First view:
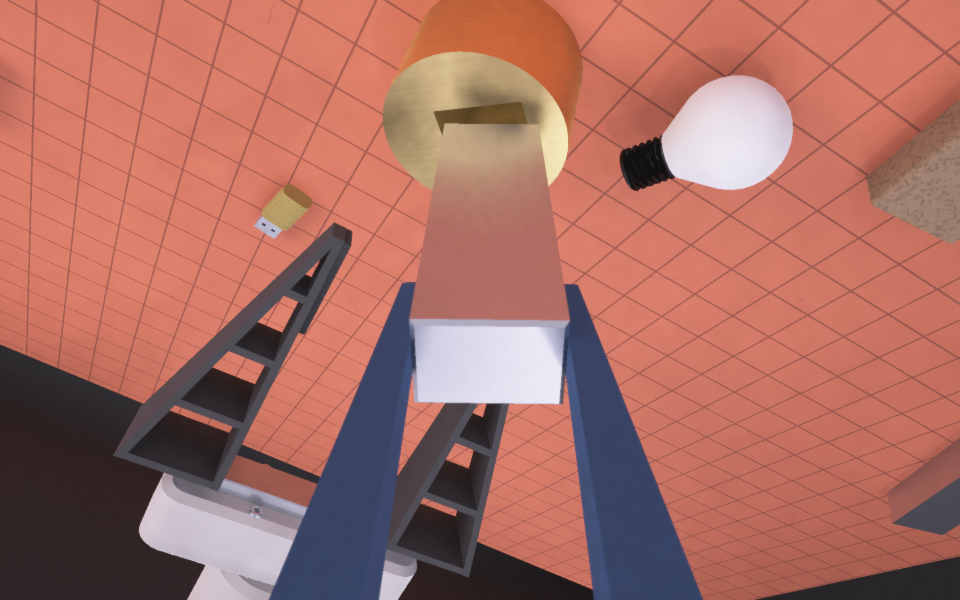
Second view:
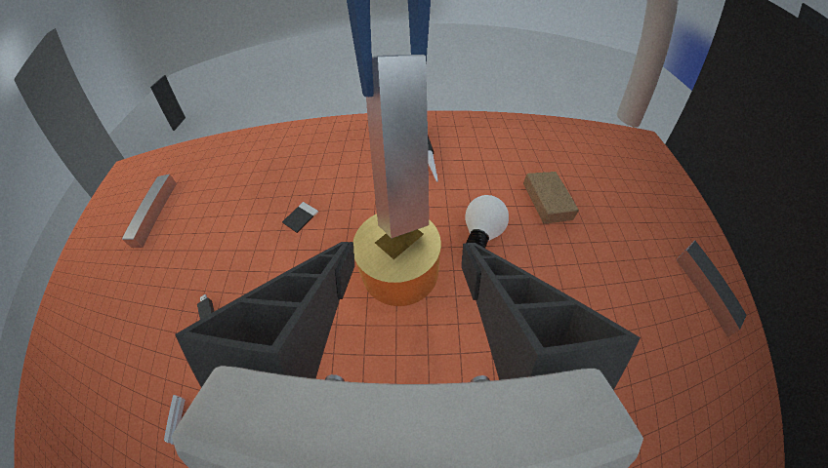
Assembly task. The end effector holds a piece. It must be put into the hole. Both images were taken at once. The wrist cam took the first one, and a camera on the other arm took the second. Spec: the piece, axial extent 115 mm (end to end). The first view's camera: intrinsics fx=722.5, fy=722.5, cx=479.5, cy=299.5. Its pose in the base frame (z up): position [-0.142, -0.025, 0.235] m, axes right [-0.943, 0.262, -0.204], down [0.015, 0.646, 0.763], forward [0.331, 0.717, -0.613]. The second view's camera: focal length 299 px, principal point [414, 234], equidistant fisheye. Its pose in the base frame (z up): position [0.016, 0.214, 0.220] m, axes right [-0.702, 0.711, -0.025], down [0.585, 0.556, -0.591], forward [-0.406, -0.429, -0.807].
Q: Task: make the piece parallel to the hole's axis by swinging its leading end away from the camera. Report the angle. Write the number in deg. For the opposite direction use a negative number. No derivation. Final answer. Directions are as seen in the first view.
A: -21.2
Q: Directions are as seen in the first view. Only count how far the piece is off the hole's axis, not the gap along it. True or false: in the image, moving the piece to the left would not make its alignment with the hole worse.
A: True
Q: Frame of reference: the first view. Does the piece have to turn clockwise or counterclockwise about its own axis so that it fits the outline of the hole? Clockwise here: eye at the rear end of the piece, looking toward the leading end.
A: Counterclockwise
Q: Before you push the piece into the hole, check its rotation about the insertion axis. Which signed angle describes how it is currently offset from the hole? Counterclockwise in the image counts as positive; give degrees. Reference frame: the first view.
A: -13.5°
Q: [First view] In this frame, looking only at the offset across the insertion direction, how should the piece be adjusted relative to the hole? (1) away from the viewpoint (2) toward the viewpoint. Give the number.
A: 1
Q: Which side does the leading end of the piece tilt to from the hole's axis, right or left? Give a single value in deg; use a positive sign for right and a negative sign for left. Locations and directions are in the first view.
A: -5.5
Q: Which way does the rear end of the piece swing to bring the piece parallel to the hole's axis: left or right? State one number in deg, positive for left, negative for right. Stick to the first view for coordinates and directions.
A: 5.5
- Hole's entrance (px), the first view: [484, 132]
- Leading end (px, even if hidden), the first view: [491, 153]
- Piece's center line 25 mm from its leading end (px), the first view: [490, 183]
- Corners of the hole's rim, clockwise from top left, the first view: [433, 111], [521, 101], [535, 153], [451, 160]
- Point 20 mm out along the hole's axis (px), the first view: [472, 171]
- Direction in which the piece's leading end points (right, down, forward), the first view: [0.02, -0.53, 0.85]
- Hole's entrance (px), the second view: [399, 238]
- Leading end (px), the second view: [403, 226]
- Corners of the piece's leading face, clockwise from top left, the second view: [379, 226], [413, 215], [427, 226], [391, 238]
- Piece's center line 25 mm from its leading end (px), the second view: [401, 194]
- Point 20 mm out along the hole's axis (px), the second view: [397, 221]
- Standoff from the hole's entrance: 11 mm
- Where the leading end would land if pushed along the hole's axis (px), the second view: [404, 235]
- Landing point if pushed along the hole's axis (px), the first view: [497, 133]
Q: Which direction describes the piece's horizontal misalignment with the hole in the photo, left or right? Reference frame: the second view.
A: Right
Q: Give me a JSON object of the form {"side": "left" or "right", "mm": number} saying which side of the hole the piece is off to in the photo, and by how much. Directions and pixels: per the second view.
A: {"side": "right", "mm": 4}
